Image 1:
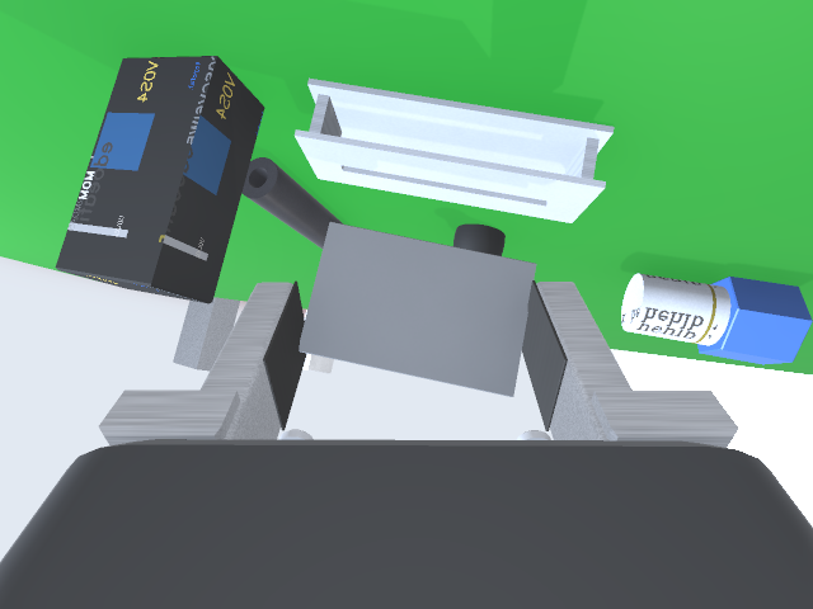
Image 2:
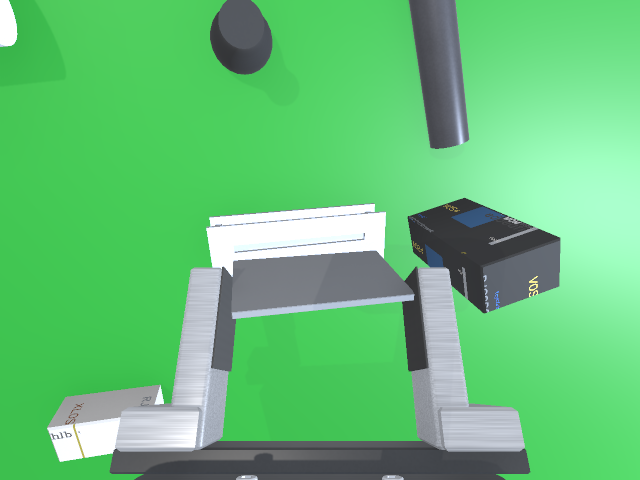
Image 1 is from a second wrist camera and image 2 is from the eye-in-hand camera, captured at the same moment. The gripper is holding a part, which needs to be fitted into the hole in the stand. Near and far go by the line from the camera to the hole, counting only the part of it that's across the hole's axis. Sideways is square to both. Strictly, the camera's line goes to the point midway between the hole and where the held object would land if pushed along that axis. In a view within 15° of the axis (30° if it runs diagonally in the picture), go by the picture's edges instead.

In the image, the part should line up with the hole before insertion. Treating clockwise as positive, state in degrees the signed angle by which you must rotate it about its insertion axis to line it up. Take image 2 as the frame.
-2°
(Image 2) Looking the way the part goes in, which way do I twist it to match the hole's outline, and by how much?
Counterclockwise, 2°
